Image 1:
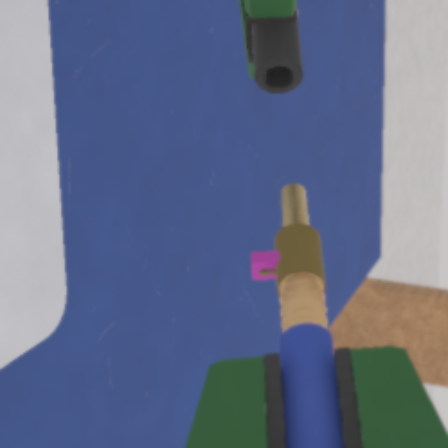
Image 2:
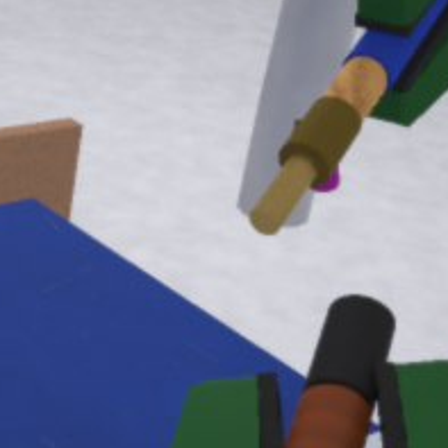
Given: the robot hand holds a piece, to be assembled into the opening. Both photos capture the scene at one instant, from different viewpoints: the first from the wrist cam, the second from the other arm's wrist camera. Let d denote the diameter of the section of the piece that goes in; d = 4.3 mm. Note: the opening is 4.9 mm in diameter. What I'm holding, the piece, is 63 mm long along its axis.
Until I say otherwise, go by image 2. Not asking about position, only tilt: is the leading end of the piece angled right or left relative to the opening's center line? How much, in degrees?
left, 10°
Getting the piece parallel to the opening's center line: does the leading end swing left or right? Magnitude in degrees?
right, 10°
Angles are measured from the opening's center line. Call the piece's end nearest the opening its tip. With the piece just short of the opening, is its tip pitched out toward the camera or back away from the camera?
Back away from the camera
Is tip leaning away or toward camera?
away
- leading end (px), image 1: (293, 192)
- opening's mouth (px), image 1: (278, 77)
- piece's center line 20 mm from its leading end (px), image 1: (300, 275)
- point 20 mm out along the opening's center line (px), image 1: (285, 169)
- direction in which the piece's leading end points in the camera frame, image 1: [-0.04, -0.66, 0.75]
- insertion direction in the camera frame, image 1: [-0.04, -0.78, 0.62]
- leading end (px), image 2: (263, 223)
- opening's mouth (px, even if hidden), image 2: (362, 316)
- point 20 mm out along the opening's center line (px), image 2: (394, 204)
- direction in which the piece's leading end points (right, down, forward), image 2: [-0.44, 0.61, -0.66]
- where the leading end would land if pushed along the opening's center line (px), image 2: (236, 291)
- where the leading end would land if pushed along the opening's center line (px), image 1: (289, 139)
